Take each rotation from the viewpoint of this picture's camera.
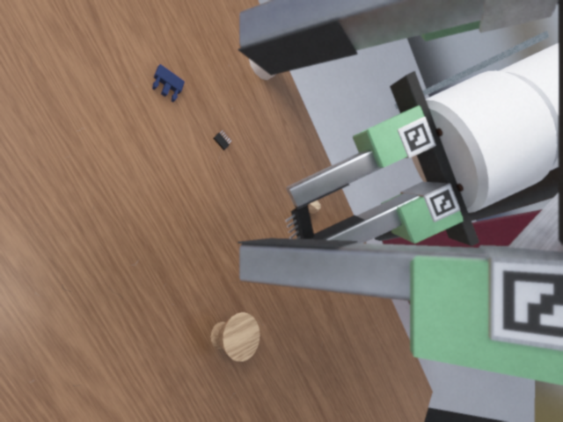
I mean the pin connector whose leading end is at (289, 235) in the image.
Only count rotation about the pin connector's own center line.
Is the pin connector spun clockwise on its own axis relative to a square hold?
yes
